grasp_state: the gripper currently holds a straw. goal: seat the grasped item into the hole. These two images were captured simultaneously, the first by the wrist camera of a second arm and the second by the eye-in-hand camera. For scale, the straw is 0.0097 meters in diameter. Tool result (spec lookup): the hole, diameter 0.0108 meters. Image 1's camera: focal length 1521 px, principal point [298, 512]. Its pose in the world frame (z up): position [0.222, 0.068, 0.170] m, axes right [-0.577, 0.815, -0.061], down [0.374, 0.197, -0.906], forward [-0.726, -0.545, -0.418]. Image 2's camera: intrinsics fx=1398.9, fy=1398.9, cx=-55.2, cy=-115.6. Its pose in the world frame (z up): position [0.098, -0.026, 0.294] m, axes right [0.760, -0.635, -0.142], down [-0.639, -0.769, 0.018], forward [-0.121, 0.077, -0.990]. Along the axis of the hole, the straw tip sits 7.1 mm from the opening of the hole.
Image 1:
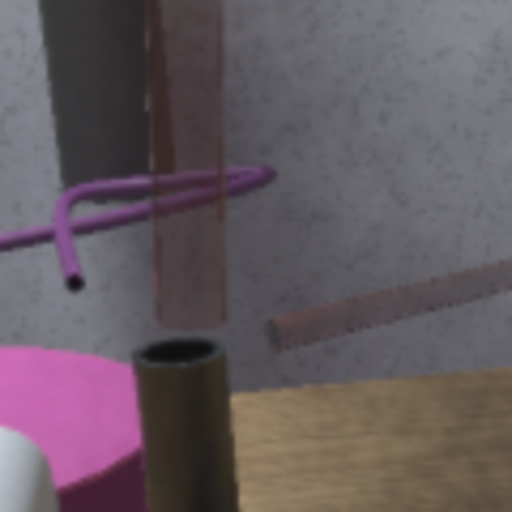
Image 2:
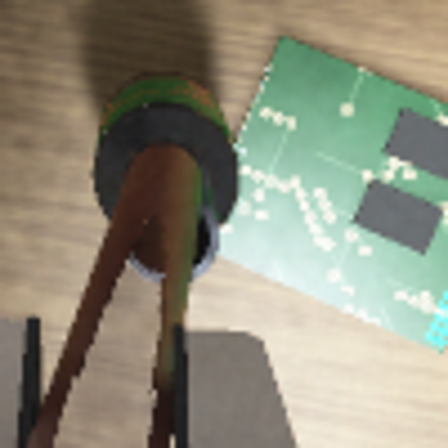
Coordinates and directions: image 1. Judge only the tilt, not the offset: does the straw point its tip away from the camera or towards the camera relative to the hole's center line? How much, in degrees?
towards, 0.5 degrees
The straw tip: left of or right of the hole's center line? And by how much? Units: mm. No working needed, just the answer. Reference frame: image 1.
right, 2.2 mm
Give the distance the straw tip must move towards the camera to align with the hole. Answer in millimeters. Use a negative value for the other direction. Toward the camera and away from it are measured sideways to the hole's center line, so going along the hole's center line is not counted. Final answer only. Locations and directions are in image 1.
-8.8
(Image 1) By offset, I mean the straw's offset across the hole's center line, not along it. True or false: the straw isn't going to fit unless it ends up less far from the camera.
False
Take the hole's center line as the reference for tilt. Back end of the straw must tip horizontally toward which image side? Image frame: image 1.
Left
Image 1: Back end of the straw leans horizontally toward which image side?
Right
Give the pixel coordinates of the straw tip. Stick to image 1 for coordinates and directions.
[191, 320]
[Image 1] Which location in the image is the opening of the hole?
[178, 351]
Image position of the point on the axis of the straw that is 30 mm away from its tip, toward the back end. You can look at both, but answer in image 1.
[186, 90]
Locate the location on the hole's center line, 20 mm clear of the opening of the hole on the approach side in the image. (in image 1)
[164, 211]
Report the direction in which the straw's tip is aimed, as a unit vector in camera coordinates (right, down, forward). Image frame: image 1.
[0.00, 0.91, 0.40]
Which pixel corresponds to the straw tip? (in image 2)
[165, 181]
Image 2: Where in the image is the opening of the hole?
[169, 236]
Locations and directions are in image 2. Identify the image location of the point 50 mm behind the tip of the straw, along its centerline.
[136, 298]
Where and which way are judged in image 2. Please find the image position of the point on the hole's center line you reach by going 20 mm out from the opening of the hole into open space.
[172, 280]
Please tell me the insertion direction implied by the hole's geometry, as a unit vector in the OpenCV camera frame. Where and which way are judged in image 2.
[0.14, -0.02, 0.99]
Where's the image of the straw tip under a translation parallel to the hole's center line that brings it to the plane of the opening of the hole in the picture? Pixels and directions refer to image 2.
[164, 169]
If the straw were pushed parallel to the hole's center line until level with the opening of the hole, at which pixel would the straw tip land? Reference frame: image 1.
[196, 370]
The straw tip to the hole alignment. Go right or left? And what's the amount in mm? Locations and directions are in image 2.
right, 0.7 mm
